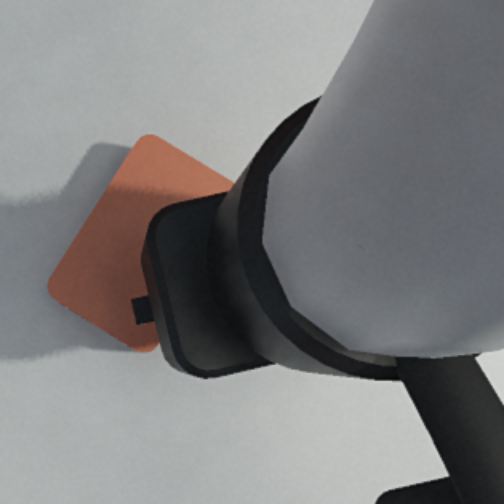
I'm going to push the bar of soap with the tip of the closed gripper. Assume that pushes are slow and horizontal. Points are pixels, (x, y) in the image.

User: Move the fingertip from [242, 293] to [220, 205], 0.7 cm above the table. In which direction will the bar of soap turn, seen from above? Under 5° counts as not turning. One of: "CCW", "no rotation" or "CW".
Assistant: CCW

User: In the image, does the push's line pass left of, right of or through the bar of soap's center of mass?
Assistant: Right of it

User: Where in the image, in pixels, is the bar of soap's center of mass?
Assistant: [146, 245]

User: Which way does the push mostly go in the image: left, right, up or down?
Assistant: up
